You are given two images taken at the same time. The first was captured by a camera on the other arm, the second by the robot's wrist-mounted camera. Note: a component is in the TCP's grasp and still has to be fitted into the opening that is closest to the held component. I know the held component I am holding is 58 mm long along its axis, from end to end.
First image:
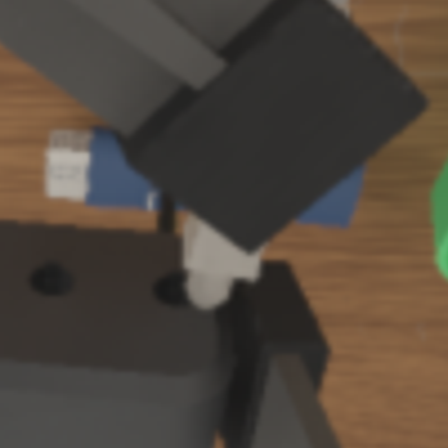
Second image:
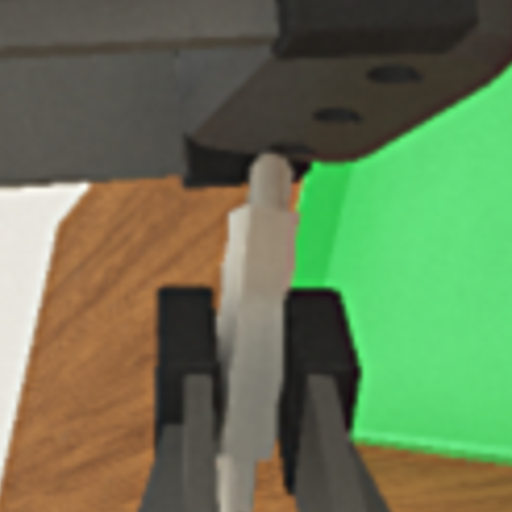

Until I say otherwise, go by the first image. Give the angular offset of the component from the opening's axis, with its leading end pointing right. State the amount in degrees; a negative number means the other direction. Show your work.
Leading end at (203, 299)
10 mm back along its center line: (223, 240)
If it were straight, that would be at (217, 237)
The difference has a component of 6.6 px right
At about 8.79 px/mm, that's 6.6 / 8.79 = 0.8 mm
Its tail end leans asin(0.8 / 10) = 5° that way, so its leading end points left
Answer: -5
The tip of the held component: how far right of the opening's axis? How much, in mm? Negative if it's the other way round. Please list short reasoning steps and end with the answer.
Leading end at (203, 299), opening at (176, 291)
Gap along the axis ≈ 0.5 mm
Pushed straight in, it lands at (203, 302)
Its miss has a component of 28.8 px right
Scale that way ≈ 8.26 px/mm
Offset = 28.8 / 8.26 = 3.5 mm
Answer: 3.5
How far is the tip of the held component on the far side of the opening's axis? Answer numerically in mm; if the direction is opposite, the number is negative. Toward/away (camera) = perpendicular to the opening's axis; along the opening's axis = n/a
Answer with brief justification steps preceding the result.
The first image: leading end at (203, 299), opening at (176, 291)
The second image: leading end at (270, 156), opening at (289, 148)
Let g be the gap along the axis, d the offset away from the first image's camera, and s the offset to the right in the first image
s ≈ 3.5 mm
In the first image it looks -0.4 mm out along the axis: 0.75 g + 0.67 d - 0.01 s = -0.4
In the second image it looks -2.7 mm across the axis (right is positive): 0.86 d - 0.51 s = -2.7
Solving: g = 0.5 mm, d = -1.1 mm
Answer: -1.1
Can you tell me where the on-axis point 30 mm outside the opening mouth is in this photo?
(215, 85)
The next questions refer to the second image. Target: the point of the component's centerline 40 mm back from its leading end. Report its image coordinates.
(239, 435)
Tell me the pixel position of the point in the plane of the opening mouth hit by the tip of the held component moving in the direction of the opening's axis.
(270, 153)
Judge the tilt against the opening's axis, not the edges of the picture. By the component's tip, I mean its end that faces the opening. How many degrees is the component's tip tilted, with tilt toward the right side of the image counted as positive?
4°
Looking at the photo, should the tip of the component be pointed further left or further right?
It should be pointed further left.
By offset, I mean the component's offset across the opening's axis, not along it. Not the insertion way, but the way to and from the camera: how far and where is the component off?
2.5 mm too far from the camera
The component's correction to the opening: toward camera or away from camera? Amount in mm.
Toward camera, 2.5 mm.
